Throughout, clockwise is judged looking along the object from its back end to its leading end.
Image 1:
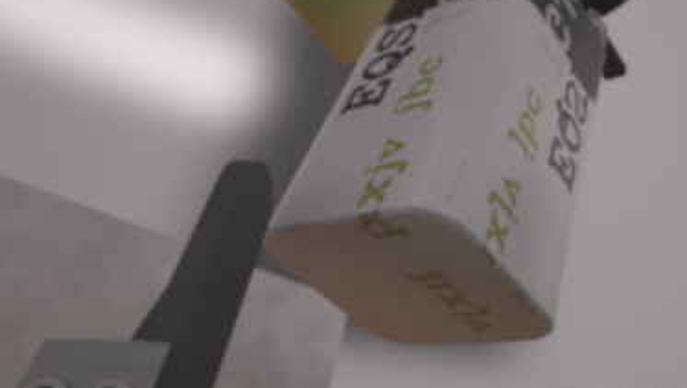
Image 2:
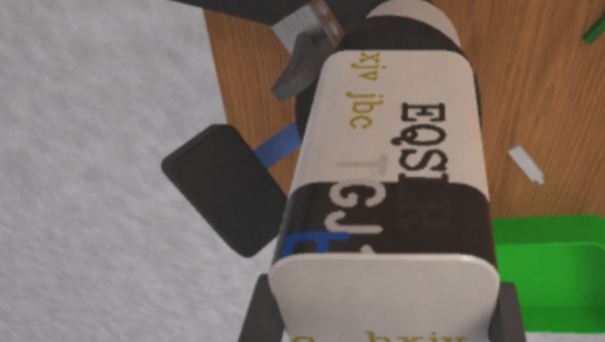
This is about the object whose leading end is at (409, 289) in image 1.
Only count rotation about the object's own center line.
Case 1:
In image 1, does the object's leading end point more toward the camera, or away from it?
toward
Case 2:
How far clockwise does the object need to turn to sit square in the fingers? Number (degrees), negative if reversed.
+3
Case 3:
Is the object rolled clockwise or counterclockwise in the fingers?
counterclockwise
